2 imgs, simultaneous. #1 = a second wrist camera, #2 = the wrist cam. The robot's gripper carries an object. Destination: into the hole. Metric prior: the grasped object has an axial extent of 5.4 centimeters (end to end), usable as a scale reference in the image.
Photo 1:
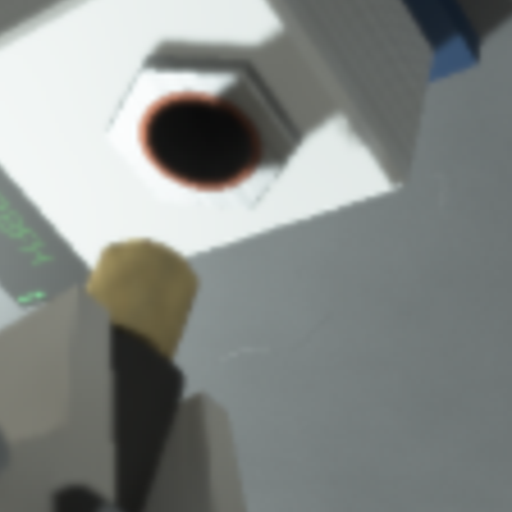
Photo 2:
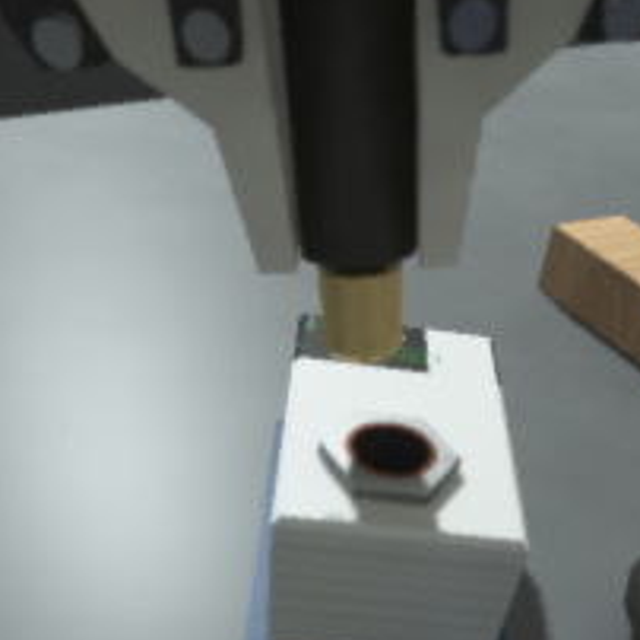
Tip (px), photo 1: [153, 258]
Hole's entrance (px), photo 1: [198, 142]
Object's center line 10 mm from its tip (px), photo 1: [126, 331]
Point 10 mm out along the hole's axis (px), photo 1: [176, 199]
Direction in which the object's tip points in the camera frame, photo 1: [0.35, -0.83, 0.43]
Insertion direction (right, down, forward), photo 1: [0.34, -0.70, 0.63]
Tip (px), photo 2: [363, 354]
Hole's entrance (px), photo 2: [391, 449]
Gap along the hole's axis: 11.1 mm
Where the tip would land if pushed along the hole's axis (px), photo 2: [355, 419]
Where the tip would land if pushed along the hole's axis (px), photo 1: [178, 195]
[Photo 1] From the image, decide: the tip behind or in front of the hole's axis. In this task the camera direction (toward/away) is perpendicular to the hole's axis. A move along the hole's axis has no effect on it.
Behind
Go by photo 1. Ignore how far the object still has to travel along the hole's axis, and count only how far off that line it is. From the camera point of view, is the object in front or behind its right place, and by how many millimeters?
Behind, 9.1 mm
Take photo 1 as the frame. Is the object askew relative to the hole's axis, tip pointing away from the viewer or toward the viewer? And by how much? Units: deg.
Toward, 14°
